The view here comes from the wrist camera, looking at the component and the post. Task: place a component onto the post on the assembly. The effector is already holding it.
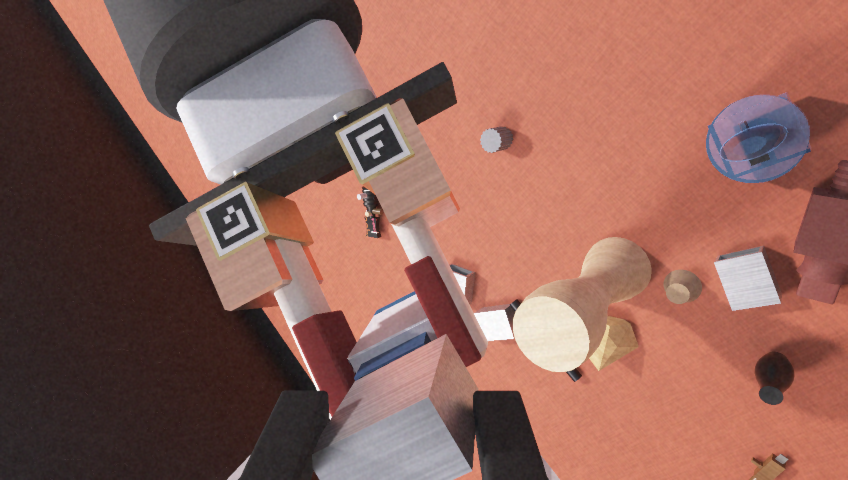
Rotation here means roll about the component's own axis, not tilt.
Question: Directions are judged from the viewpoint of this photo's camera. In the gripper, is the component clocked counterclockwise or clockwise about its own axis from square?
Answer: Counterclockwise

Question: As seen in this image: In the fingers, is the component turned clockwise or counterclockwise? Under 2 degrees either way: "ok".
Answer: Counterclockwise

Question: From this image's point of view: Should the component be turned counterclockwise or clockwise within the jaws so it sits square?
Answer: Clockwise

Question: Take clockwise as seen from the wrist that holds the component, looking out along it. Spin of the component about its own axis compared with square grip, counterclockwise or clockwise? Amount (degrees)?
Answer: Counterclockwise, 30 degrees
